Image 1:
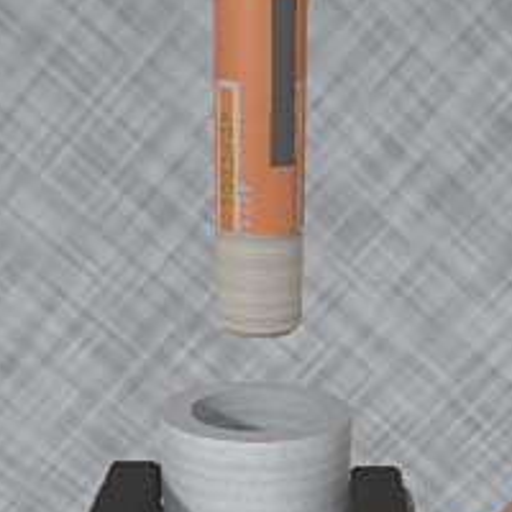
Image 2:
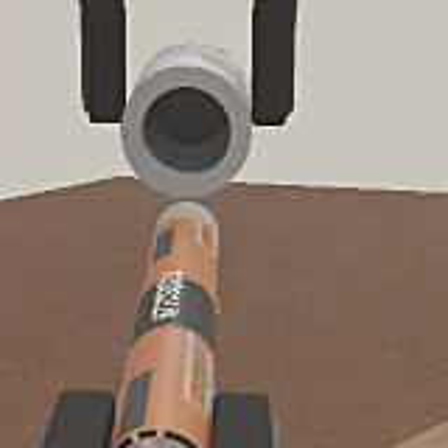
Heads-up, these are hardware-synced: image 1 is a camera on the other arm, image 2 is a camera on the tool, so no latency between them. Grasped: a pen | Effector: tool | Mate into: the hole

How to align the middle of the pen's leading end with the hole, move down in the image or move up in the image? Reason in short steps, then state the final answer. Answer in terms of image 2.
Leading end at (186, 232), hole at (186, 132)
Gap along the axis ≈ 5.1 mm
Pushed straight in, it lands at (187, 225)
Its miss has a component of 93.0 px down in the image
Scale that way ≈ 6.01 px/mm
Offset = 93.0 / 6.01 = 15.5 mm
=> Up

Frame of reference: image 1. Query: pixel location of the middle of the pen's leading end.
(259, 329)

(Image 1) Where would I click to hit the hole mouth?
(256, 409)

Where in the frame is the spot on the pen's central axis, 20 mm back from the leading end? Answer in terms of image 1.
(259, 158)

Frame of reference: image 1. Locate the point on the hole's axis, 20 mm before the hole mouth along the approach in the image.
(257, 230)

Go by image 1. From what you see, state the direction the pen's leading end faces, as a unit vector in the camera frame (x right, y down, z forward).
[-0.02, 0.91, 0.42]

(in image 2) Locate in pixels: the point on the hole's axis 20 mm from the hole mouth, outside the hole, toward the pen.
(182, 152)

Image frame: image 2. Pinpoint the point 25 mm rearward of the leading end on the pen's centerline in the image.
(182, 267)

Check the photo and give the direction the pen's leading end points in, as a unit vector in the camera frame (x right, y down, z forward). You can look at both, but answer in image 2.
[0.01, -0.34, 0.94]

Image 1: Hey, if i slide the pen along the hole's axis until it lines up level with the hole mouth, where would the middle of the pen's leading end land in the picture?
(258, 369)
